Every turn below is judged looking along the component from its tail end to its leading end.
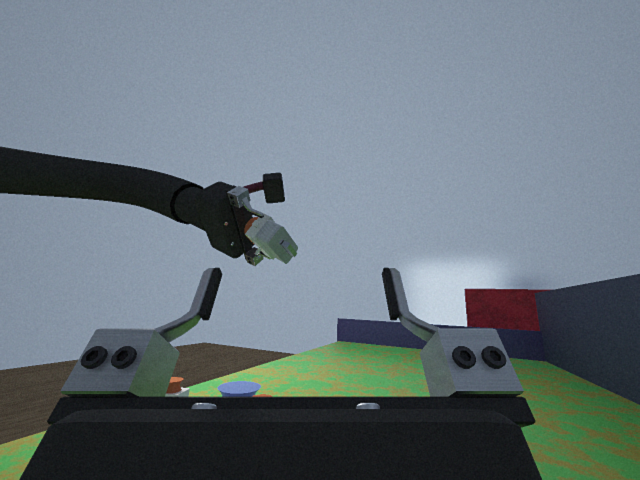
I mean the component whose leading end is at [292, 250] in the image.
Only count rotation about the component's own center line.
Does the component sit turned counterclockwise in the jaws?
No
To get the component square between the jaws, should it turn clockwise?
No
